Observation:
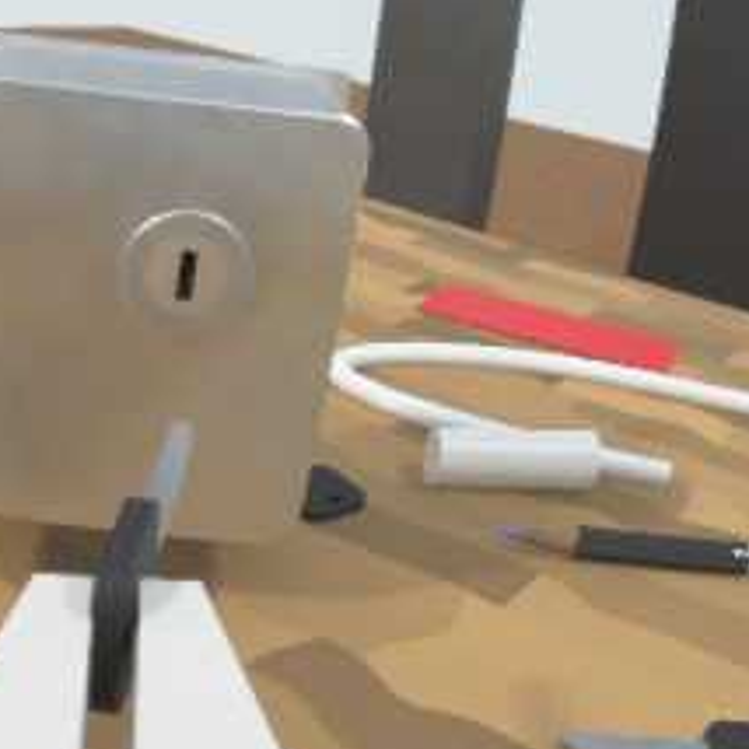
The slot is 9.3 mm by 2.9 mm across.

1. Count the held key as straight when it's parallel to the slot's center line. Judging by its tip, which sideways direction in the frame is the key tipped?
Right
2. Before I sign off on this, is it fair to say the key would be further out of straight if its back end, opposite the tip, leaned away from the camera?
No
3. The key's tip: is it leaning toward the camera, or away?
away
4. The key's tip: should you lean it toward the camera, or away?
toward
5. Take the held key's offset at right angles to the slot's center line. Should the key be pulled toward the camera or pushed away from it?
pulled
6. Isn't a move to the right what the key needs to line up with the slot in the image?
Yes
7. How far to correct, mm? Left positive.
-1 mm
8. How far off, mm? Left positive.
1 mm
